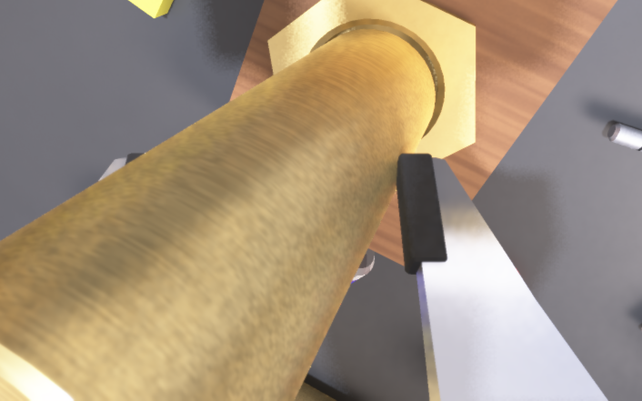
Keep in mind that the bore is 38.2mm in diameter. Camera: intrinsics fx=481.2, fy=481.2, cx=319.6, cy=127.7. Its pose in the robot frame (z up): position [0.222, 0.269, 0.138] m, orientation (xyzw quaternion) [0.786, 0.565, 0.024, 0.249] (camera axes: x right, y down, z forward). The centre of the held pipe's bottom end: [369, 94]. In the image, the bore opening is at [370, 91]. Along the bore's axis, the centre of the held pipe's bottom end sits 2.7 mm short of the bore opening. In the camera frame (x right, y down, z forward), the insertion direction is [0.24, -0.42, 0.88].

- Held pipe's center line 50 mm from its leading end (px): [298, 171]
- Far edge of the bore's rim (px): [347, 143]
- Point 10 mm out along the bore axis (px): [364, 103]
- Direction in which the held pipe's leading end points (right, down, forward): [0.37, -0.37, 0.85]
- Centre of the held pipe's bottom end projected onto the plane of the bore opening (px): [370, 91]

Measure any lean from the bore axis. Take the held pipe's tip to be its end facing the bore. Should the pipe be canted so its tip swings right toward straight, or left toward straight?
Left

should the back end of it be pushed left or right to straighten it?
right

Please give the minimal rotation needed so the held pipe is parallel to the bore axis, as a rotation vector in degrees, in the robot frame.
[-6, 5, 0]

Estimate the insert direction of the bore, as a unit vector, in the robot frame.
[0.00, 0.00, -1.00]
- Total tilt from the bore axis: 8°
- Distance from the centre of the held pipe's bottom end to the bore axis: 0 mm
